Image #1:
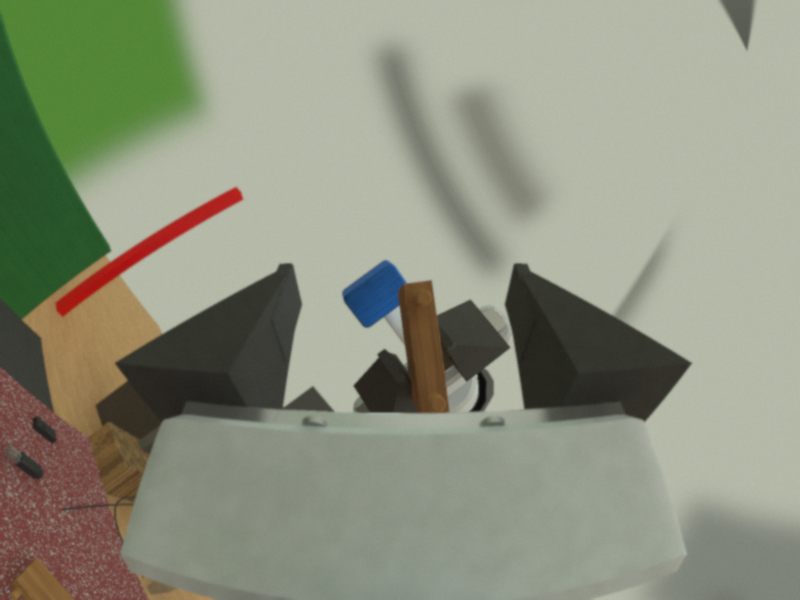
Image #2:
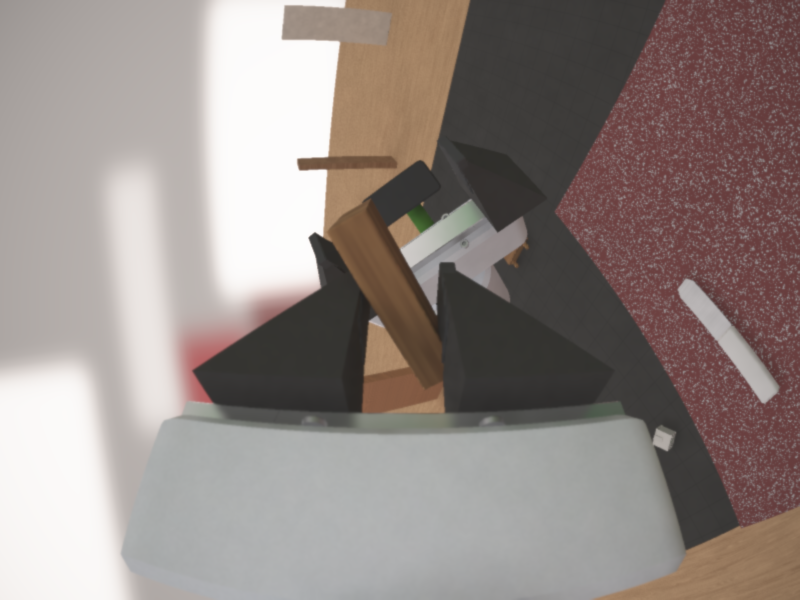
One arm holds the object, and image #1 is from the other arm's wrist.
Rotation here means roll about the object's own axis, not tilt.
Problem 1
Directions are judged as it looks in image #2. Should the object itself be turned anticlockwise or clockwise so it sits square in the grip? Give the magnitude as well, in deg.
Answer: 29 degrees clockwise

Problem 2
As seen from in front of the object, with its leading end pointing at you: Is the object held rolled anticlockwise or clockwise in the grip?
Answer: Clockwise

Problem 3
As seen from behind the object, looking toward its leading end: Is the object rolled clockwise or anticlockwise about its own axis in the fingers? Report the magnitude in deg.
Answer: 29 degrees anticlockwise
